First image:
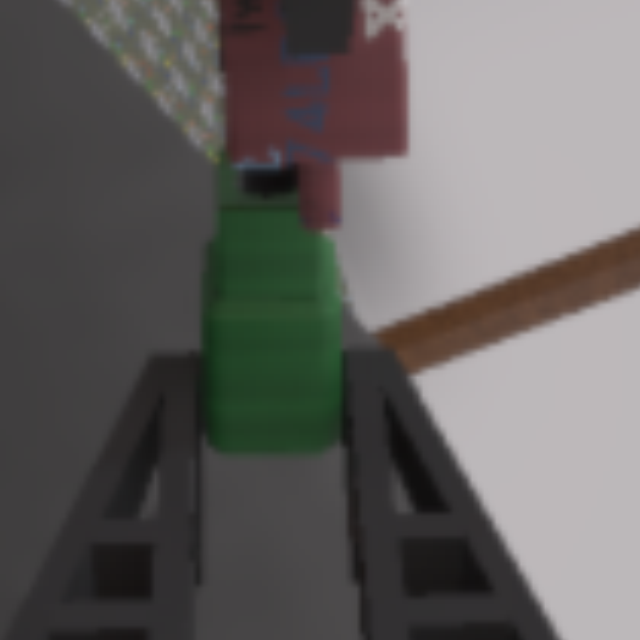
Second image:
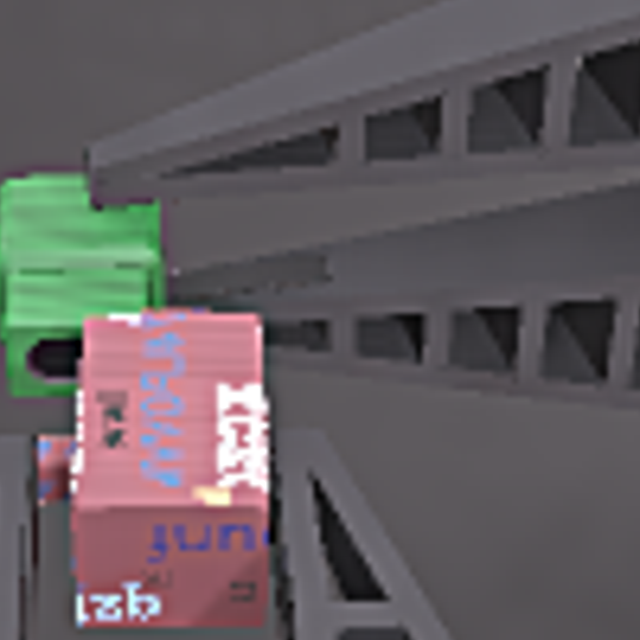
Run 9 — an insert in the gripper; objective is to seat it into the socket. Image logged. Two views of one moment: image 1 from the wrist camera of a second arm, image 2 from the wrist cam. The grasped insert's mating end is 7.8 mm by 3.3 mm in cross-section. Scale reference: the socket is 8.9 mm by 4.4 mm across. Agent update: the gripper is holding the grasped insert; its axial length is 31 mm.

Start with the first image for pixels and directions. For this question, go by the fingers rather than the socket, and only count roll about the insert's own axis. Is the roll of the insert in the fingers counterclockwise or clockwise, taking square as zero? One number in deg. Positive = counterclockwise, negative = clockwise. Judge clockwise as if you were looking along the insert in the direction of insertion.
0
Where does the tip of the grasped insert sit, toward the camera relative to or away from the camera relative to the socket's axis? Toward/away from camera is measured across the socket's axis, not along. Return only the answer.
Toward
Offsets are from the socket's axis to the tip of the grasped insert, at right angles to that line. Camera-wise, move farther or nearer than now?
Farther
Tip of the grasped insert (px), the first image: (320,213)
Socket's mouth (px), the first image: (267,173)
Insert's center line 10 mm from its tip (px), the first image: (314,95)
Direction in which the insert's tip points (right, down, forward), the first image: [0.08, 0.89, 0.45]
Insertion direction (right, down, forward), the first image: [0.04, 0.87, 0.49]
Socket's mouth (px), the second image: (77,360)
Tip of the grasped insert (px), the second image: (173,323)
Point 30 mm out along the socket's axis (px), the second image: (74,585)
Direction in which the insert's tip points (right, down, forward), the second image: [0.04, -0.65, 0.76]
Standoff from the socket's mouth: 0 mm
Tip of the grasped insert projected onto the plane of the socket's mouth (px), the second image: (173,321)
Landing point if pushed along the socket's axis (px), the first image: (320,217)
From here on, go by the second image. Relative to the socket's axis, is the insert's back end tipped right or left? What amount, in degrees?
Left, 2 degrees
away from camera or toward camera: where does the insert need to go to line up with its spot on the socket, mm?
away from camera, 4 mm
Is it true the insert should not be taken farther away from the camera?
No
